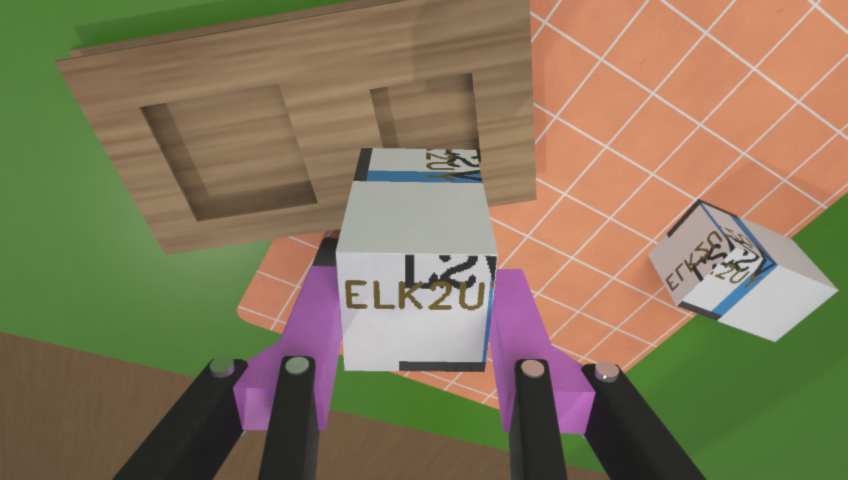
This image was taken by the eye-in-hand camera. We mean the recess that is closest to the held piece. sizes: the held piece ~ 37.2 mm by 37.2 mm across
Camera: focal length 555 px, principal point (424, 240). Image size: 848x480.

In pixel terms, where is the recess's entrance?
(428, 127)
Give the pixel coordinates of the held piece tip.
(417, 199)
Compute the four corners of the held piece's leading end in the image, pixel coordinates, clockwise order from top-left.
(361, 147), (475, 149), (468, 246), (365, 244)
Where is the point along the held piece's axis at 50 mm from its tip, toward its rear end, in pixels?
(416, 286)
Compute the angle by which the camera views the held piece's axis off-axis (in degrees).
28°
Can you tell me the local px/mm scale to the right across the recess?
2.5
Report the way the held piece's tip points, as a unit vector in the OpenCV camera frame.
[0.00, -0.53, 0.85]
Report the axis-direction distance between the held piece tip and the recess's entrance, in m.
0.0430 m
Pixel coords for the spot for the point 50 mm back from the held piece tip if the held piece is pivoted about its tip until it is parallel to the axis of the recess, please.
(422, 302)
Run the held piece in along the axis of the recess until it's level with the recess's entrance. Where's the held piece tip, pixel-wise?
(414, 140)
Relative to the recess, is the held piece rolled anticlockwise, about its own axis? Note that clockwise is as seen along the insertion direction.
no
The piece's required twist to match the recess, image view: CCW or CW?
CCW
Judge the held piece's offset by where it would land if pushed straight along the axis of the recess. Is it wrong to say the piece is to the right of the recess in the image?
Yes
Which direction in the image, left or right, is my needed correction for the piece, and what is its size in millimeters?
Right, 5.7 mm
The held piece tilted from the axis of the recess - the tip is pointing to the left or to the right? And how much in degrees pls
right, 2°
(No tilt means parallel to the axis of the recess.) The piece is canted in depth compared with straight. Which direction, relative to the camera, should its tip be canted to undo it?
Toward the camera
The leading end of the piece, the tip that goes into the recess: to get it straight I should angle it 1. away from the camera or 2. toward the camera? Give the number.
2
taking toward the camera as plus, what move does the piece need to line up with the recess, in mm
+5.1 mm
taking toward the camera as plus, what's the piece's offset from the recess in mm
-5.1 mm
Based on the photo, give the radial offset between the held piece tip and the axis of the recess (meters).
0.0077 m
